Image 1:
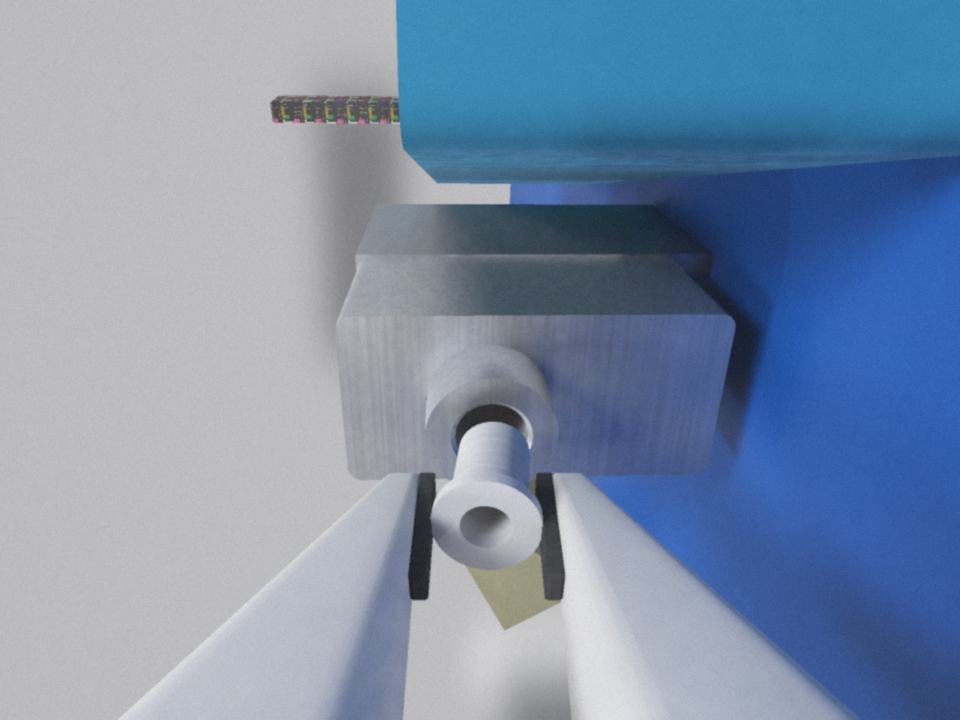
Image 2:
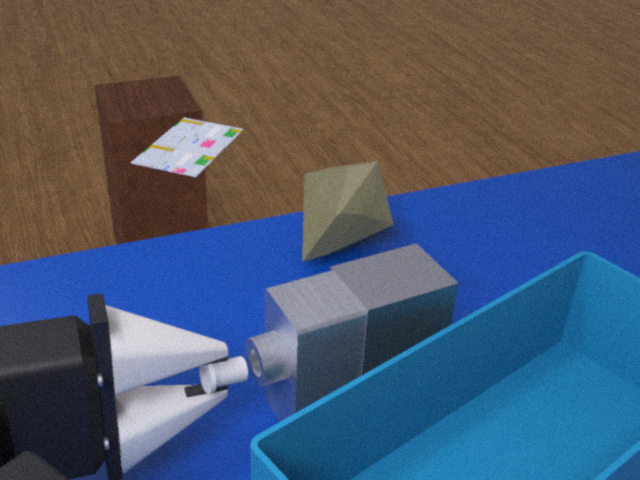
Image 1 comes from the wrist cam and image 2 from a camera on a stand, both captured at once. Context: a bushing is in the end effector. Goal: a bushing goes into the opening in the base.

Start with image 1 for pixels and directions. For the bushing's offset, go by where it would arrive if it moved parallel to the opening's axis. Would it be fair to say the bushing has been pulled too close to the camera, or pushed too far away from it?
pulled

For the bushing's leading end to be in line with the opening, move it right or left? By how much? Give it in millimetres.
left, 0.2 mm

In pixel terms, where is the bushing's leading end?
(494, 452)

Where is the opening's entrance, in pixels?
(491, 438)

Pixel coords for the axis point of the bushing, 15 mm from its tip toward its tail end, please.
(487, 517)

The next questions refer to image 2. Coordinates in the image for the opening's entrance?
(254, 362)

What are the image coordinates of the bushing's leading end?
(242, 368)

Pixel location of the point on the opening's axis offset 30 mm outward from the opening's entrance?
(188, 383)

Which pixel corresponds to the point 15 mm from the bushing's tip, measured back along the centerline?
(209, 375)

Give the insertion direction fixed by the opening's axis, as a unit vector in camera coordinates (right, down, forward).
[0.89, -0.23, 0.40]

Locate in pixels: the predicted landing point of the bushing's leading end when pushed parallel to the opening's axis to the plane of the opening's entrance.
(256, 364)

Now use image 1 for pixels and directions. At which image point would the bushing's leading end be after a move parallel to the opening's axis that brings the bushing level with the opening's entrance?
(492, 430)

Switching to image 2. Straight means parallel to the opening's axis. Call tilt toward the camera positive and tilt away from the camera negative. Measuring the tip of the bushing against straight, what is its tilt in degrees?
-5°

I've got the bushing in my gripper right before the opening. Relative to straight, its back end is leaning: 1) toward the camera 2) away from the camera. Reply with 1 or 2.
1

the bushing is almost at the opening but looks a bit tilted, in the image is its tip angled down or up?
its tip is angled down.

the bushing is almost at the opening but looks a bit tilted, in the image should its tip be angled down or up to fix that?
its tip should be angled up.
